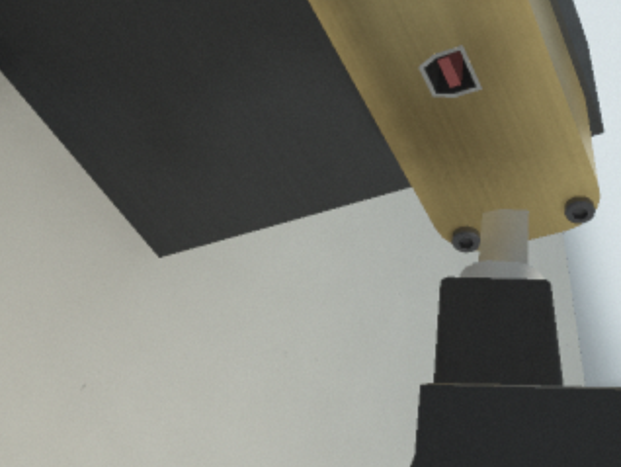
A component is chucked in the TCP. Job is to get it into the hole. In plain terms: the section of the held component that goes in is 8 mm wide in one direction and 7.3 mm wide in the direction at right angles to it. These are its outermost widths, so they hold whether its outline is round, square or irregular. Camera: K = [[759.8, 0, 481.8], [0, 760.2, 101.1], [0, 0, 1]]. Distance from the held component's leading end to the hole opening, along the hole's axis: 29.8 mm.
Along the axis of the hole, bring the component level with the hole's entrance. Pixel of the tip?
(504, 119)

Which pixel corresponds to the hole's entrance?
(449, 74)

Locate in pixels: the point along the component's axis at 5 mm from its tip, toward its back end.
(503, 248)

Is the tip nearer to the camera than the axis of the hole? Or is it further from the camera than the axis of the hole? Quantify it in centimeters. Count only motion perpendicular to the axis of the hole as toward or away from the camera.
Further, 1.0 cm

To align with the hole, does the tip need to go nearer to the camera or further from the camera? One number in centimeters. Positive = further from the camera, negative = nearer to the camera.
-1.0

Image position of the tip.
(504, 225)

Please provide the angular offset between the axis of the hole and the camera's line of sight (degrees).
32°

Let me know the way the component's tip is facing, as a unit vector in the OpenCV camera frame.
[0.06, -0.59, 0.81]

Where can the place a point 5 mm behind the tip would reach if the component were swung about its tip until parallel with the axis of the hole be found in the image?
(504, 248)

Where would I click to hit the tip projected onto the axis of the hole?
(437, 176)

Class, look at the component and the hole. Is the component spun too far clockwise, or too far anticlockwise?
clockwise

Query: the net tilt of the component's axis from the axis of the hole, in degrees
3°
